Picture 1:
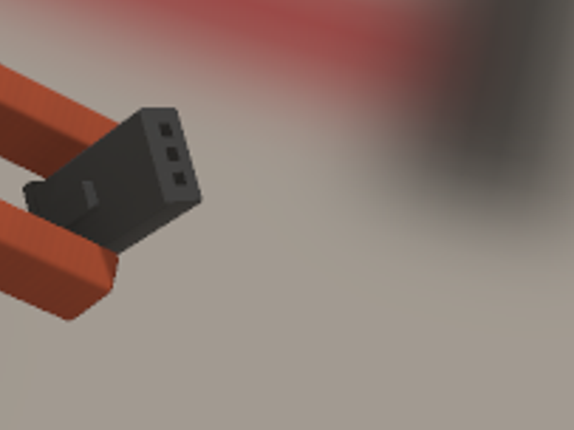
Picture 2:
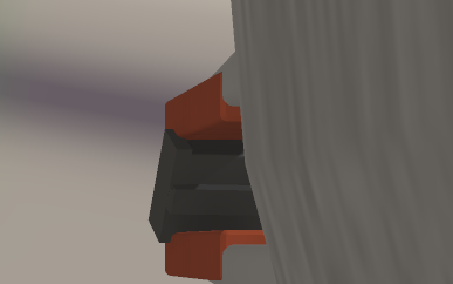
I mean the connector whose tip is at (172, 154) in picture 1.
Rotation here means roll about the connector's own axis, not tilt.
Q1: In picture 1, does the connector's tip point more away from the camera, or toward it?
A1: toward
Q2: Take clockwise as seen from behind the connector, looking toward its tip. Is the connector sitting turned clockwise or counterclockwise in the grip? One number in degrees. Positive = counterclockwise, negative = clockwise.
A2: -31
